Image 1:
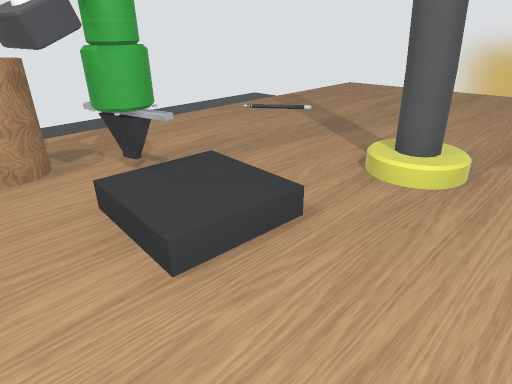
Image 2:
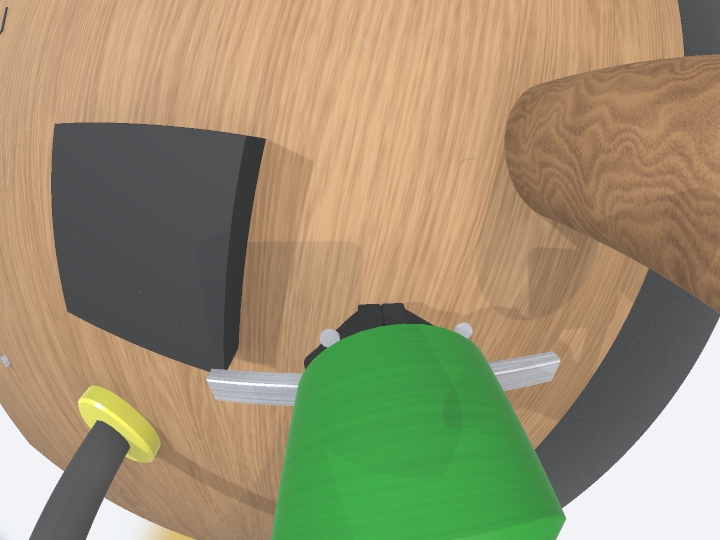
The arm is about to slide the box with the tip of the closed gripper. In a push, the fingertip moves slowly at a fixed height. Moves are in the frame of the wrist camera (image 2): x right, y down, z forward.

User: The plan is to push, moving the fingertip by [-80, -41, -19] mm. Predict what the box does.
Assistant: It slides, and turns counterclockwise by about 15° (seen from above).

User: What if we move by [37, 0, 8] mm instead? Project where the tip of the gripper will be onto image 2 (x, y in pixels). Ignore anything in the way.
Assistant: [457, 306]

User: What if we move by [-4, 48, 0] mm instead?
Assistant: [369, 411]

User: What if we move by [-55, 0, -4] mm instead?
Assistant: [252, 310]
